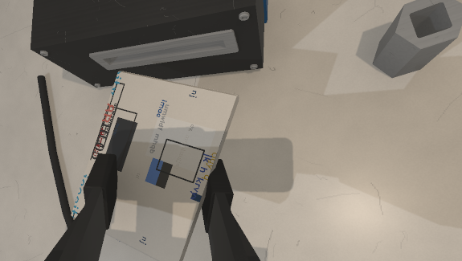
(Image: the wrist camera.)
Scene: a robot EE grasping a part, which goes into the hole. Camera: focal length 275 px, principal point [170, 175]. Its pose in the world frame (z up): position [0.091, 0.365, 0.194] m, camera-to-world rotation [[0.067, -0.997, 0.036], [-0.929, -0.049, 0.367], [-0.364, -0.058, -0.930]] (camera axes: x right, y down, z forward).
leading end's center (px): [174, 83]
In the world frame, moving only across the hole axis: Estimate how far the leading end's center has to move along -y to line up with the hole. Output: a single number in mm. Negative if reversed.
-12.7
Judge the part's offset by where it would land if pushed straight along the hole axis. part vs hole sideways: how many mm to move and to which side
8.7 mm, left
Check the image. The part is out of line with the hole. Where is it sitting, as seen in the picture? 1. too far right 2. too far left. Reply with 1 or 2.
1
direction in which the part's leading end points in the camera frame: [0.32, -0.95, -0.04]
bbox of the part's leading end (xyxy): [120, 70, 238, 97]
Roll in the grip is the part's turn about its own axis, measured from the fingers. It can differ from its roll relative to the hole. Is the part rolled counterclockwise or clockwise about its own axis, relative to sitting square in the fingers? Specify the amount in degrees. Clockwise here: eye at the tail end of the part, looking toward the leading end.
counterclockwise, 26 deg
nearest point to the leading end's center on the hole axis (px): [158, 90]
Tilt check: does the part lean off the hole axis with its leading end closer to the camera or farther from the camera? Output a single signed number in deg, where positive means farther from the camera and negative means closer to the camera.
-6
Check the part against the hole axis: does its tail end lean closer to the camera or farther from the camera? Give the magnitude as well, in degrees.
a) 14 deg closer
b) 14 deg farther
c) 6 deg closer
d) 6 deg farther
d
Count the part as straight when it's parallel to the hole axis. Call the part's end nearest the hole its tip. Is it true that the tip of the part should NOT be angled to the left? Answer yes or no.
no
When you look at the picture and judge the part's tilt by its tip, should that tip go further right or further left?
The tip should go further left.
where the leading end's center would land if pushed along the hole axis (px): [176, 44]
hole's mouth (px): [160, 54]
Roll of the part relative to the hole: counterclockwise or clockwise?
counterclockwise
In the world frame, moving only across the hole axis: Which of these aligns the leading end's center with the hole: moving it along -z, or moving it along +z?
-z
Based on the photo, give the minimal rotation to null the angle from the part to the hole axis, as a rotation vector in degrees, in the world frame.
[0, -1, 17]
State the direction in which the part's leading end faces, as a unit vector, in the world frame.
[0.96, -0.27, -0.02]
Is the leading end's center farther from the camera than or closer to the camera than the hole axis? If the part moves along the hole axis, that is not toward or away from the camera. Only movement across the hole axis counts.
closer
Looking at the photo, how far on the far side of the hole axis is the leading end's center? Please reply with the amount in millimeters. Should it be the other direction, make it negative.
-12.0
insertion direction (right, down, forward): [0.04, -1.00, 0.05]
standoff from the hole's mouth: 22.0 mm
